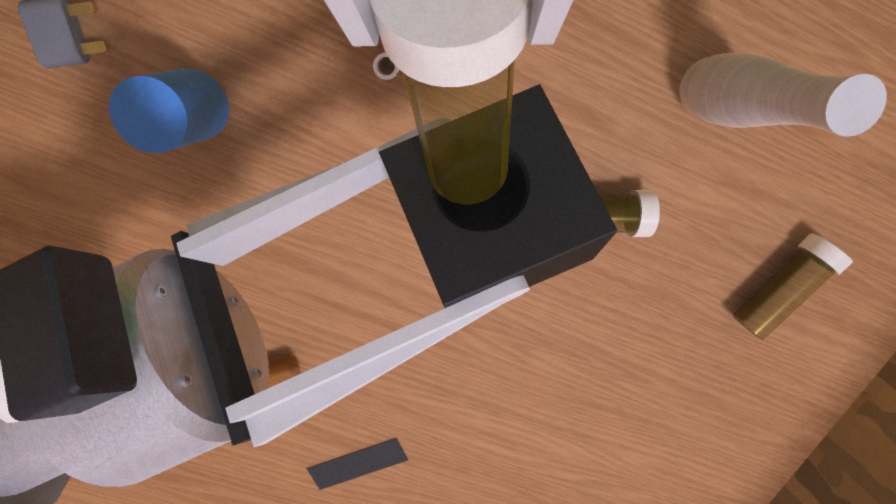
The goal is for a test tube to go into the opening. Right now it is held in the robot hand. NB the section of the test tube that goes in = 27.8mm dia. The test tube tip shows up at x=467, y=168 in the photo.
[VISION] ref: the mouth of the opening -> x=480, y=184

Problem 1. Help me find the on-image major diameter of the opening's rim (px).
90
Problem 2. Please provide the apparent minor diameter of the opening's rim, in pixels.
84
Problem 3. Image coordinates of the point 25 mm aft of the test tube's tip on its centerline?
x=464, y=131
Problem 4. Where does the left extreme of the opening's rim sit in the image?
x=436, y=187
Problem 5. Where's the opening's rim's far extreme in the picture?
x=478, y=143
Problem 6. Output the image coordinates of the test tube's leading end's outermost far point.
x=466, y=137
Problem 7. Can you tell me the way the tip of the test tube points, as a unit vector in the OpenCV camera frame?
[0.08, 0.30, 0.95]
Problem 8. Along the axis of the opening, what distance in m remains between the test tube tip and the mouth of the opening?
0.0010 m
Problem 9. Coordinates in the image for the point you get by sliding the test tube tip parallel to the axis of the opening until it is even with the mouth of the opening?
x=468, y=170
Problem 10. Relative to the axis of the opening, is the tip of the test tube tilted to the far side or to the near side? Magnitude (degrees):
4 degrees to the near side
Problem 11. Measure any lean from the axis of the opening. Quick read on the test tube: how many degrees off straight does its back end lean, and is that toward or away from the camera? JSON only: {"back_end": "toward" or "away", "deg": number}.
{"back_end": "away", "deg": 4}
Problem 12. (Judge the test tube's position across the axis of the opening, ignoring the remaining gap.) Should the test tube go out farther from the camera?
No
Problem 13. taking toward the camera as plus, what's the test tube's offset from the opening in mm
-5.8 mm
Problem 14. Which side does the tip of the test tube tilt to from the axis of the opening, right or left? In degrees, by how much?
0 degrees
